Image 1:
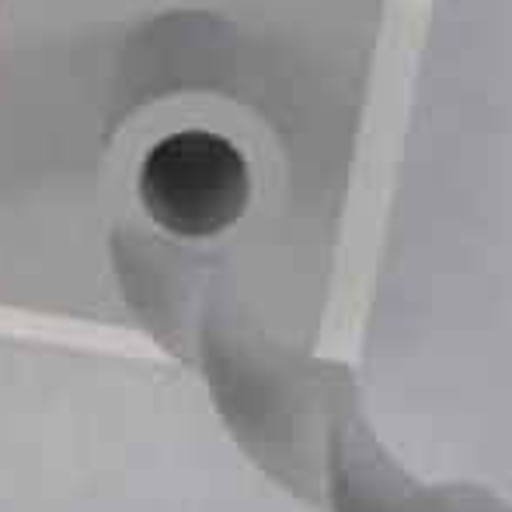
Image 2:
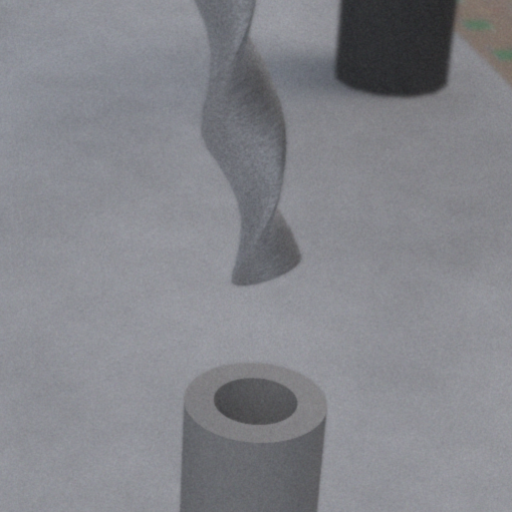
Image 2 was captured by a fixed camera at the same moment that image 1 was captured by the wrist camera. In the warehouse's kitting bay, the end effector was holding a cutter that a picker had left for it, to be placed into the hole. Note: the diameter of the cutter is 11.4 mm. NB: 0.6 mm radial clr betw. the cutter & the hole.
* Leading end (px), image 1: (155, 257)
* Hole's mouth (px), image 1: (194, 184)
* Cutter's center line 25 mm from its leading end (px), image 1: (237, 346)
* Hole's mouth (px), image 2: (255, 400)
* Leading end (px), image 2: (266, 269)
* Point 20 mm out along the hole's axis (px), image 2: (263, 284)
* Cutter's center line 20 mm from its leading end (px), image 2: (248, 161)
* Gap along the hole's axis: 19.8 mm
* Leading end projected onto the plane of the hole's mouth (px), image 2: (258, 382)
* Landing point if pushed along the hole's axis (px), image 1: (155, 203)
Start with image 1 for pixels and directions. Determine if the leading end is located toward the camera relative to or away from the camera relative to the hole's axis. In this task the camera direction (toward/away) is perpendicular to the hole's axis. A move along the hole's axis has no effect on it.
Away
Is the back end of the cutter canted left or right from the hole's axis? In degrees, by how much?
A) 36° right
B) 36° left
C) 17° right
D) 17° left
C
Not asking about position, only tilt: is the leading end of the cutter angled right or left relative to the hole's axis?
Left
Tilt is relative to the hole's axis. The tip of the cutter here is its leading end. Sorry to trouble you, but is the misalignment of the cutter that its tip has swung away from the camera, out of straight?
No
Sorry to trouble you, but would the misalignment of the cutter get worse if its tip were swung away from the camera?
No
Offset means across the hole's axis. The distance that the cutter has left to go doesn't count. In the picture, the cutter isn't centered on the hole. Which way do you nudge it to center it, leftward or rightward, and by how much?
Rightward, 4.5 mm
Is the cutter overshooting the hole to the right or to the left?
left
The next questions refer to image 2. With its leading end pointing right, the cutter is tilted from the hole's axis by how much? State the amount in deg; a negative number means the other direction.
10
